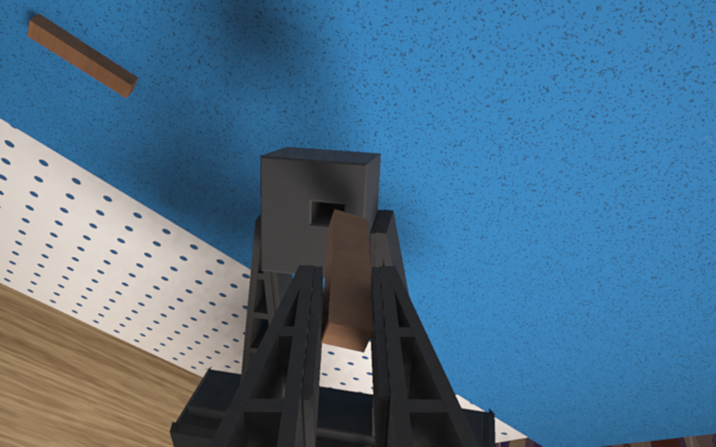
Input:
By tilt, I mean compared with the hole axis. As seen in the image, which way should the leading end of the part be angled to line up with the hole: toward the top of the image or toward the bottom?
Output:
bottom

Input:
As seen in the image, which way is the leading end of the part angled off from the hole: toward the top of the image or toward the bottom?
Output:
top

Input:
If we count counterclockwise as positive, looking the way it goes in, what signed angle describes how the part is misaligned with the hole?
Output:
-16.8°

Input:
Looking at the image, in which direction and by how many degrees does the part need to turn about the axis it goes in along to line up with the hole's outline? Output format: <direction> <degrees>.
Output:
counterclockwise 16.8

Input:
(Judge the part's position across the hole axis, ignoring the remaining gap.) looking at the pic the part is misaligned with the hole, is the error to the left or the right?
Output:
to the right

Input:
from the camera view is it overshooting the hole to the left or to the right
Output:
to the right

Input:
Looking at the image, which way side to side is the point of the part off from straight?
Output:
Left

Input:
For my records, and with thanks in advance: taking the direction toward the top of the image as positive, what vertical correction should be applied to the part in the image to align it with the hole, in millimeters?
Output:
+1.0 mm

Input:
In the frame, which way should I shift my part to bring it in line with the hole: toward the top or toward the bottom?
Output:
top

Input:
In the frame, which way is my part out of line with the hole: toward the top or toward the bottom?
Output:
bottom

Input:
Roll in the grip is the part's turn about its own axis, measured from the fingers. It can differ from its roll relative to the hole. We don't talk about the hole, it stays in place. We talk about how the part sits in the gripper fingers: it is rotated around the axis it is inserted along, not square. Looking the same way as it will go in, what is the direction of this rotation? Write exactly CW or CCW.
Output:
CW

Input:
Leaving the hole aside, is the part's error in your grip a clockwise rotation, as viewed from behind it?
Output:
Yes
